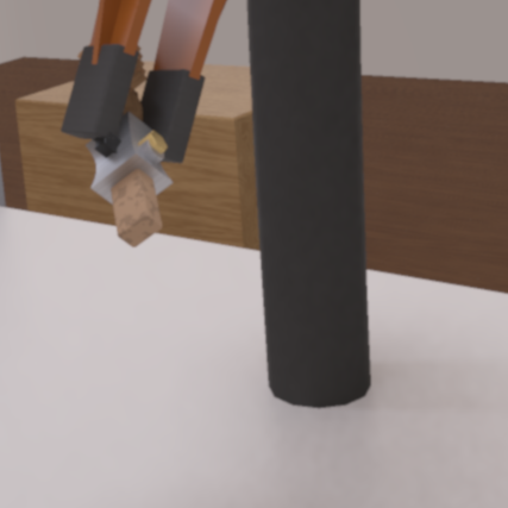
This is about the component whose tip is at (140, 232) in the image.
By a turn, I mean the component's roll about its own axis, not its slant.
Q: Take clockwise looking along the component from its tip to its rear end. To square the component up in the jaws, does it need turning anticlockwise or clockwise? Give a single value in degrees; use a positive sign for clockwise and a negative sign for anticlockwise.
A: -16
